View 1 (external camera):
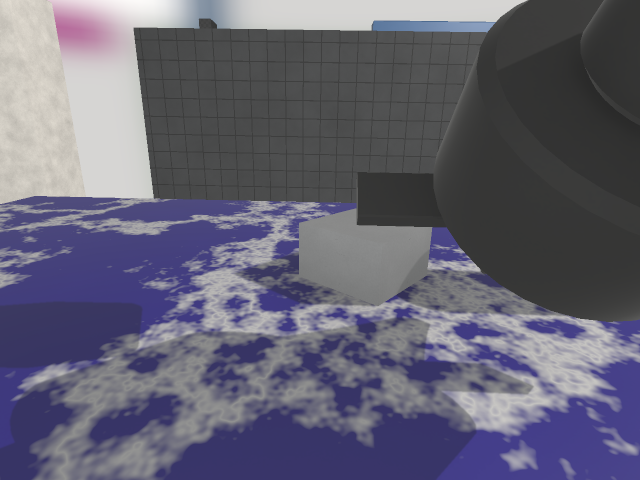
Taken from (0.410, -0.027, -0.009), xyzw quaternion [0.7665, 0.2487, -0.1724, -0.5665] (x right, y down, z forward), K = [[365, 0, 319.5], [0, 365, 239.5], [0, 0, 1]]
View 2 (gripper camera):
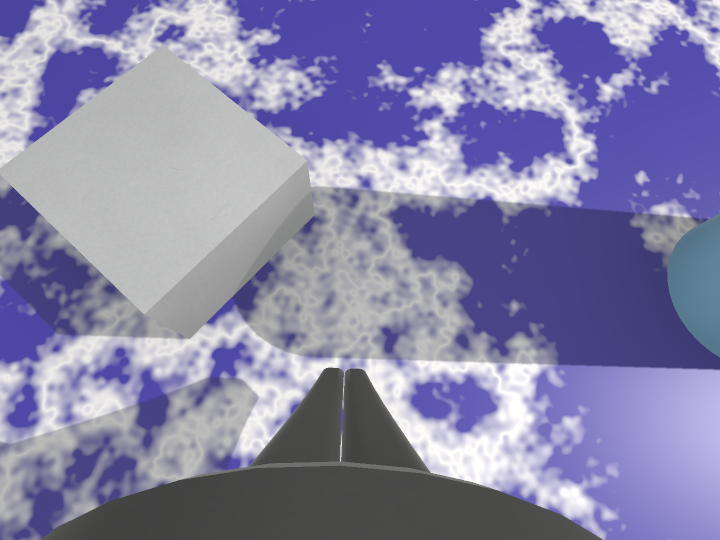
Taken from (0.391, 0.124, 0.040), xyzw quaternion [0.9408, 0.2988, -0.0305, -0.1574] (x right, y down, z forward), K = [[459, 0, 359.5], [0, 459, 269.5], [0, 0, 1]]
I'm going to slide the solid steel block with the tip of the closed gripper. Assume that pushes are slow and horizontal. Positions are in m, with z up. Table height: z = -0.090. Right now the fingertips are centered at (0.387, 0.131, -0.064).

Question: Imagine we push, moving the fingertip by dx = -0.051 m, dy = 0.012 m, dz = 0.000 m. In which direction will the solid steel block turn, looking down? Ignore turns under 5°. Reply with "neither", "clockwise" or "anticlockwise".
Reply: neither
